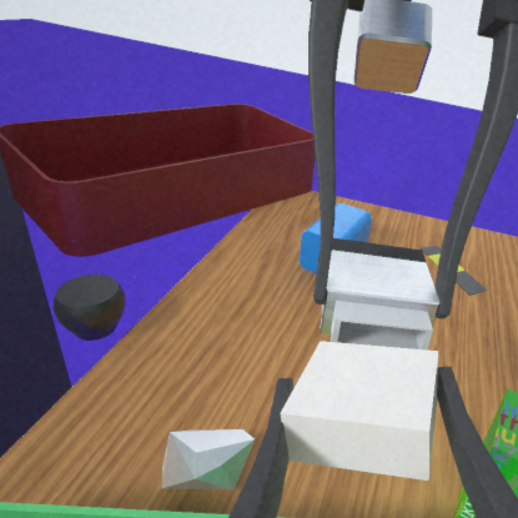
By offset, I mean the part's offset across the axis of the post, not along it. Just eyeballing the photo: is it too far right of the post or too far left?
It's too far left.
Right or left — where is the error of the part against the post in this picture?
Left
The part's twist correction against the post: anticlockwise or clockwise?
The twist correction is clockwise.
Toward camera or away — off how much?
2.6 mm away from the camera.
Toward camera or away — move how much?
2.6 mm toward the camera.
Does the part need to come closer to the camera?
Yes.
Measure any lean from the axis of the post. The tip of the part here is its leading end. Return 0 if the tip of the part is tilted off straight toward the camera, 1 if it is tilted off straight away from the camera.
1
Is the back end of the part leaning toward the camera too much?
Yes
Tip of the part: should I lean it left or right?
Left.
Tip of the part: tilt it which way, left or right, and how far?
14° to the left
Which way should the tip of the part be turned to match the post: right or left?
Left
